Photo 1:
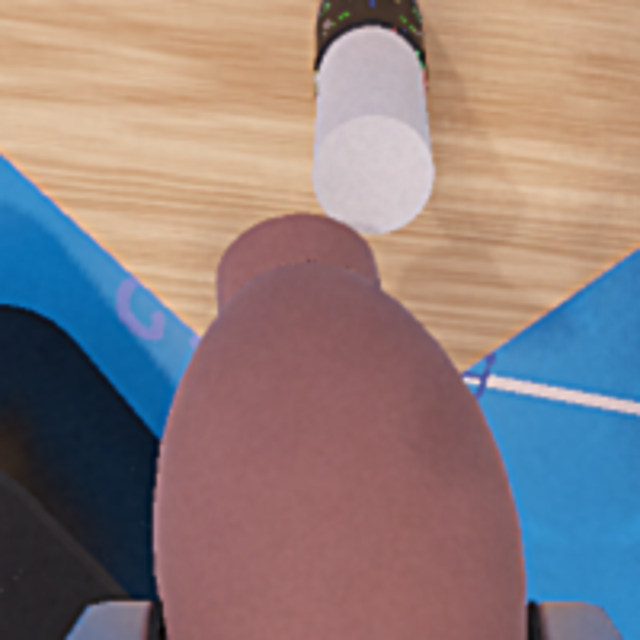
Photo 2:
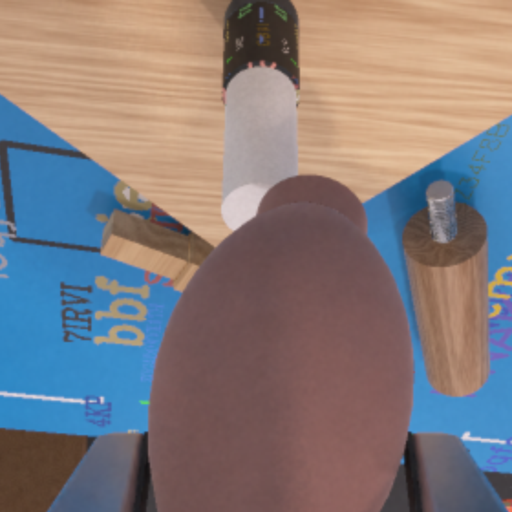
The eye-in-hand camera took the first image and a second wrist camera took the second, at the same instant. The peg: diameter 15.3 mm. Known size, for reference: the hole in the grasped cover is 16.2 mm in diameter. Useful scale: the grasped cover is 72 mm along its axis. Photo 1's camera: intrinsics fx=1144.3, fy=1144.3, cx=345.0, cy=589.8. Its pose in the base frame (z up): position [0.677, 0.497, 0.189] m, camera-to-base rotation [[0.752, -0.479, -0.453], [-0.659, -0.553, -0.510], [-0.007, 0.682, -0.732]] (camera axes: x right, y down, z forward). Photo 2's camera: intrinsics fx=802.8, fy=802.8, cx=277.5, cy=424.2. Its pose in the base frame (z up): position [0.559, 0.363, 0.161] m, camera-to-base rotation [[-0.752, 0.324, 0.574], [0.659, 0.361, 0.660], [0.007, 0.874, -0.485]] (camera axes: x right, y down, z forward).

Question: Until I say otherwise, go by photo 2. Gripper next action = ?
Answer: Swing the grasped cover's tail end 7° to the right and 13° further from the camera, pivoting on its leading end. Move the grasped cover 9.6 mm to the left and 8.2 mm further from the camera. Then slide it straight on.
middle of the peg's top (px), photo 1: (372, 176)
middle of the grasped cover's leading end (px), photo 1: (296, 279)
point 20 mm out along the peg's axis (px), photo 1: (374, 250)
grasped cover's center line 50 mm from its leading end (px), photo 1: (348, 615)
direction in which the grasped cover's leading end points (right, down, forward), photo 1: [-0.13, -0.82, 0.56]
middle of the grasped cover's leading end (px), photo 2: (311, 224)
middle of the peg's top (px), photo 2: (260, 212)
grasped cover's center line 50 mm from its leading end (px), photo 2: (276, 429)
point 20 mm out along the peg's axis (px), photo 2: (259, 293)
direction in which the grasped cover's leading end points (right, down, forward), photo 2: [0.13, -0.74, 0.66]
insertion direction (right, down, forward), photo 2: [-0.01, -0.87, 0.49]
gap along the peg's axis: 11.0 mm
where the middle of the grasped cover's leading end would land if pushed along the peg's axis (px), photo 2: (309, 179)
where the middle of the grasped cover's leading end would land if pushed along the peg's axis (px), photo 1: (299, 239)
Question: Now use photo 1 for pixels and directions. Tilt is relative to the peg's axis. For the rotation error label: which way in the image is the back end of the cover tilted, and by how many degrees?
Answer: Right, 8°
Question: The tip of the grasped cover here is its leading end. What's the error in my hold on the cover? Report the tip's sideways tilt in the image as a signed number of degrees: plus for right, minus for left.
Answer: -8°
